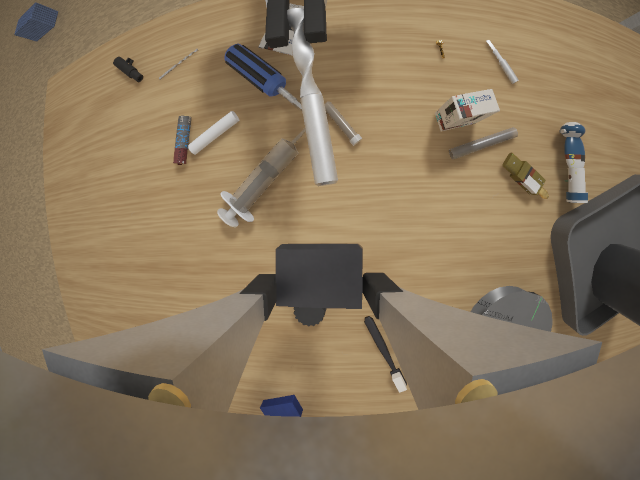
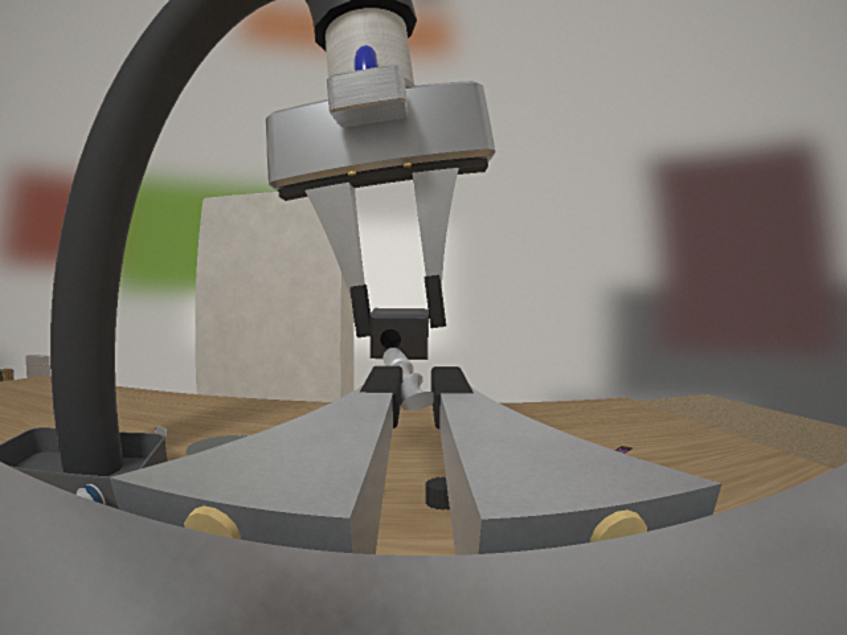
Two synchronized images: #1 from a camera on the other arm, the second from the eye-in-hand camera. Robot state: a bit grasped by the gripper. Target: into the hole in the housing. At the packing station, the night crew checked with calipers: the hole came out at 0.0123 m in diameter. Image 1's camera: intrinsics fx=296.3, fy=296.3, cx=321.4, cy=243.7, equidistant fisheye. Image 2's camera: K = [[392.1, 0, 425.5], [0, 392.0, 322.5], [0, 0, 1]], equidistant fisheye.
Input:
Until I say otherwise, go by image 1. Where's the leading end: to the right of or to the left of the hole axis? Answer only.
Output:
left
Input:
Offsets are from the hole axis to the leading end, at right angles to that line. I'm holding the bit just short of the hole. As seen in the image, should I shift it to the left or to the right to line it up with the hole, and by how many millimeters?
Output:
To the right, 3.1 mm
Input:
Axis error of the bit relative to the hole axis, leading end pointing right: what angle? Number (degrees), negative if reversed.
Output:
+9
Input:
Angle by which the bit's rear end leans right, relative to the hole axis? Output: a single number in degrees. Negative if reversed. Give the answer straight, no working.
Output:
-9
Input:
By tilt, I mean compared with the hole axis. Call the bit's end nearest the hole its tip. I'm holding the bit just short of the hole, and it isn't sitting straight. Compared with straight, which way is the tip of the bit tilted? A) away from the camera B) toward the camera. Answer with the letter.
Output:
A
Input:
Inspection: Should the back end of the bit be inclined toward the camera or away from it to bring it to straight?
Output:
The back end should be inclined 8° away from the camera.
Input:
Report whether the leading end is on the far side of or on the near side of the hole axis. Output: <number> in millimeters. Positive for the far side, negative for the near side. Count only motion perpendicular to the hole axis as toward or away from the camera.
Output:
+3.9
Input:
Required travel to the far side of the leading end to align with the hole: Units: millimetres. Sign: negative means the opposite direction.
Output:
-3.9
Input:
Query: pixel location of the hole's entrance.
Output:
(334, 243)
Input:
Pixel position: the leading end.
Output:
(326, 184)
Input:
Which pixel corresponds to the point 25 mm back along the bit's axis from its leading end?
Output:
(317, 131)
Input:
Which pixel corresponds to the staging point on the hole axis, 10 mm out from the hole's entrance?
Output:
(334, 220)
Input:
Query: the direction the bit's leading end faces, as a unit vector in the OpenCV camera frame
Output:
[0.17, 0.98, 0.14]
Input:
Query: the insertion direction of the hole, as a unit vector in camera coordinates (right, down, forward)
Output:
[0.00, 1.00, 0.01]
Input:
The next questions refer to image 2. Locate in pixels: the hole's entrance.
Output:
(390, 339)
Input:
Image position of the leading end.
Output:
(393, 357)
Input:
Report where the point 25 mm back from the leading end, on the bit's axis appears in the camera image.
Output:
(397, 365)
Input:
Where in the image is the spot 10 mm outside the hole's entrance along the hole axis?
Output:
(389, 343)
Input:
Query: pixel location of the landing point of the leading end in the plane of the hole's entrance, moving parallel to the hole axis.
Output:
(396, 345)
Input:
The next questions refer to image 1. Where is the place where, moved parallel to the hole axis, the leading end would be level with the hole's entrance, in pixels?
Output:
(327, 243)
